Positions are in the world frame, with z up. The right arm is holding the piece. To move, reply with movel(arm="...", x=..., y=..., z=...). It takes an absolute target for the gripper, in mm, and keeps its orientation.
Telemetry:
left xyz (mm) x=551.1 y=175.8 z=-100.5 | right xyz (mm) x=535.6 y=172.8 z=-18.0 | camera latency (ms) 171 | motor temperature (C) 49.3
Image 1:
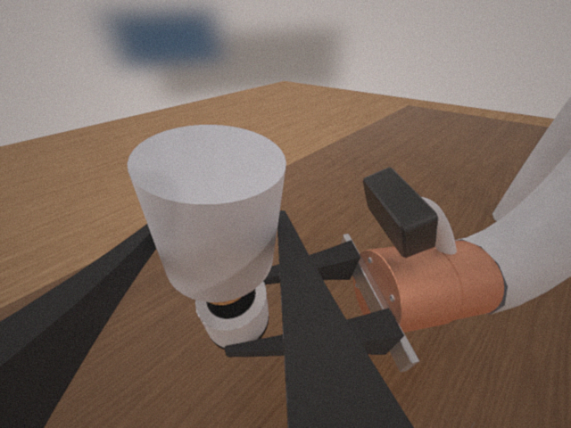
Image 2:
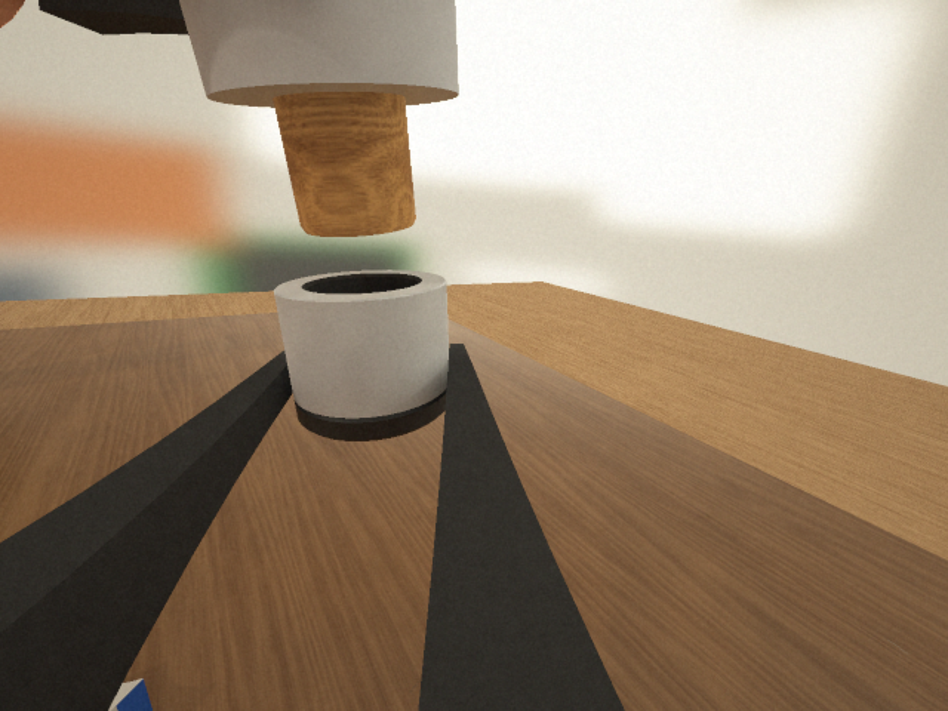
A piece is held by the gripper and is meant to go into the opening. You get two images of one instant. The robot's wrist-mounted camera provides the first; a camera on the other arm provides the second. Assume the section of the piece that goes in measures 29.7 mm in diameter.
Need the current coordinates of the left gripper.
x=551.1 y=175.8 z=-100.5

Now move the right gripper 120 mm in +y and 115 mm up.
movel(arm="right", x=535.6, y=292.8, z=97.0)
